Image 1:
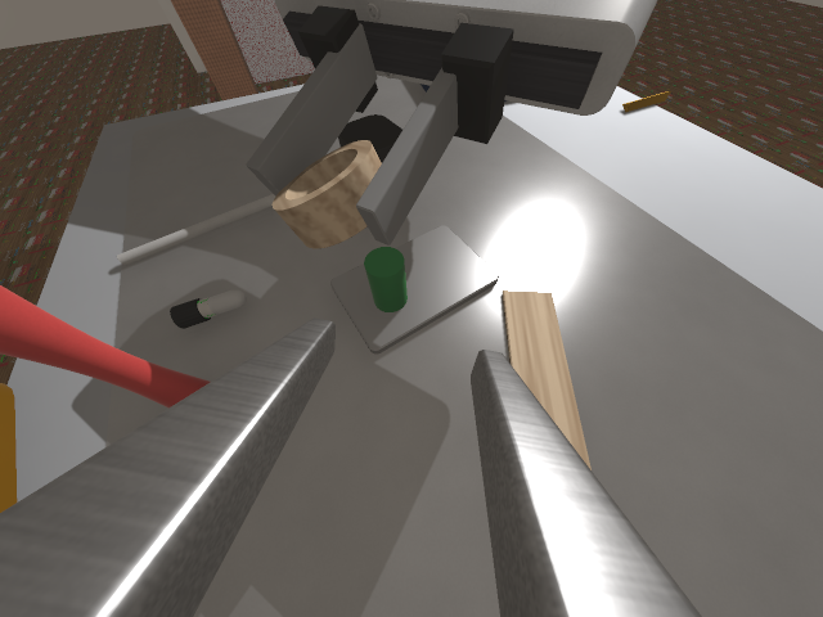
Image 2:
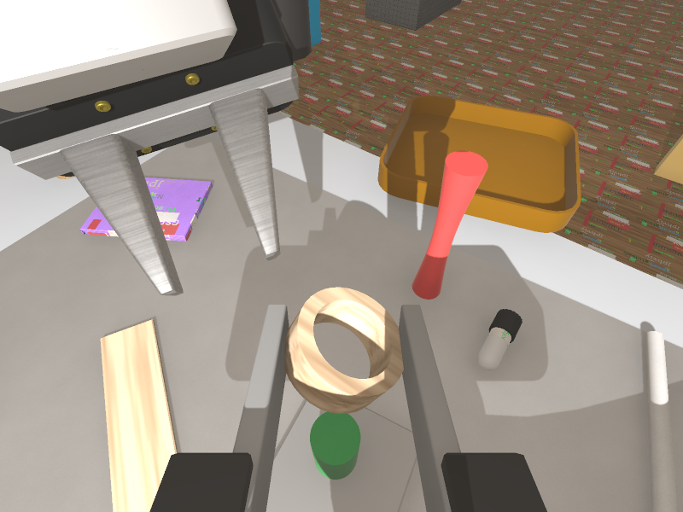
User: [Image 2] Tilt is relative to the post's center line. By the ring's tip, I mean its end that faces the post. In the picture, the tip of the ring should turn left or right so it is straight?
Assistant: right
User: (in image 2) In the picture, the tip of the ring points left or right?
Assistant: left
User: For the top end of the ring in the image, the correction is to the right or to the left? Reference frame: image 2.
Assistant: left
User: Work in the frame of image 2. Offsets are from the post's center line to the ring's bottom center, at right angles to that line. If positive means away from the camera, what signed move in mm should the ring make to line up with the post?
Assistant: -15 mm
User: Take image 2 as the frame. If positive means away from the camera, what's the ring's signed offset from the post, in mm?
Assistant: +15 mm
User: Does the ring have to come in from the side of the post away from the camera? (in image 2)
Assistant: Yes
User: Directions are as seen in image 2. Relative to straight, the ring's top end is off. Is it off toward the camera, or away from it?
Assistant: away
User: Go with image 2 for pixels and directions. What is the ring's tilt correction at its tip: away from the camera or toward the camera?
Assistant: The tip needs 2.5° away from the camera.
